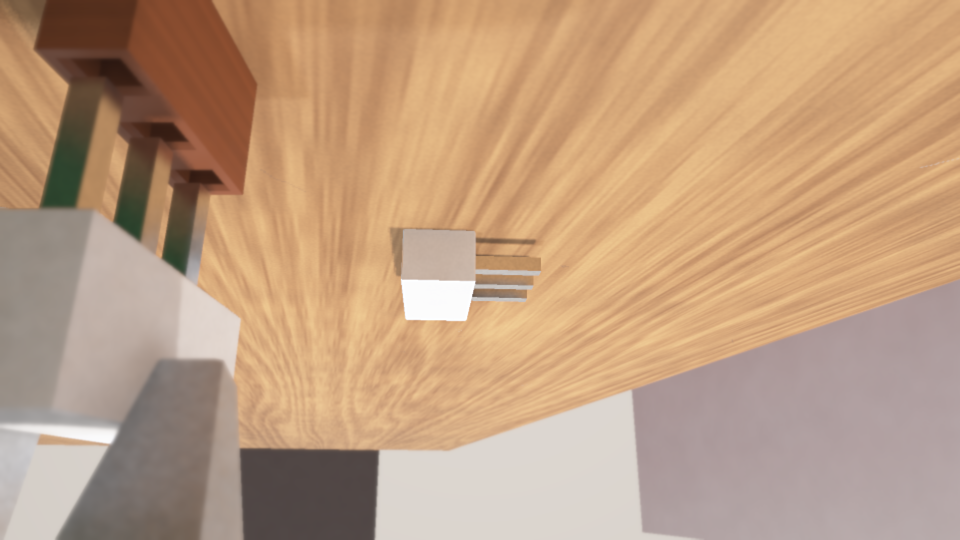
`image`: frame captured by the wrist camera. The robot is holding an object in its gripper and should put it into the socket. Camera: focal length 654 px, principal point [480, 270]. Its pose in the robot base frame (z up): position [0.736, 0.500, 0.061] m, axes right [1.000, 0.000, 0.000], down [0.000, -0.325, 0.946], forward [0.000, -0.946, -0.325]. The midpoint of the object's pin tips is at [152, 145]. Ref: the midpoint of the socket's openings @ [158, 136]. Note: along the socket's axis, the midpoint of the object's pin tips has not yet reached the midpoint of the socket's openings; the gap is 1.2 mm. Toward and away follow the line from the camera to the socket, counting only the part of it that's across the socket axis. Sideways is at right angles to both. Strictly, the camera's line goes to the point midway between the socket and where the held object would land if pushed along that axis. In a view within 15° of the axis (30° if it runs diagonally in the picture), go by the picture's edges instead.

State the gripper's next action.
It's lined up and straight, so push it straight in.
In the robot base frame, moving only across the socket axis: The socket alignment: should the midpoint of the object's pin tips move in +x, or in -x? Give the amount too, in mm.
+x, 1 mm
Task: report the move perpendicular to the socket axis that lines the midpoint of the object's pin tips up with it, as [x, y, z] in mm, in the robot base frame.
[0.6, -0.1, 0.0]
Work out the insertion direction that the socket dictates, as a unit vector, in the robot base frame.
[0.00, 0.00, -1.00]
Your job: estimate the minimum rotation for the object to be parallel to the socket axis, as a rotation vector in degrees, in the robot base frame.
[0, 0, 0]
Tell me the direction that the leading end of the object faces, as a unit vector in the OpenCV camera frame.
[0.00, -0.94, 0.33]
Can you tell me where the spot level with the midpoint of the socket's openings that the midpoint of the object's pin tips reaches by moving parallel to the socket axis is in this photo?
[153, 136]
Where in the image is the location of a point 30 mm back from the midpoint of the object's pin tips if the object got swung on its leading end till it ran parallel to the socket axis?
[106, 391]
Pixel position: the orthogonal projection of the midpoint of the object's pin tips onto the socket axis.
[157, 145]
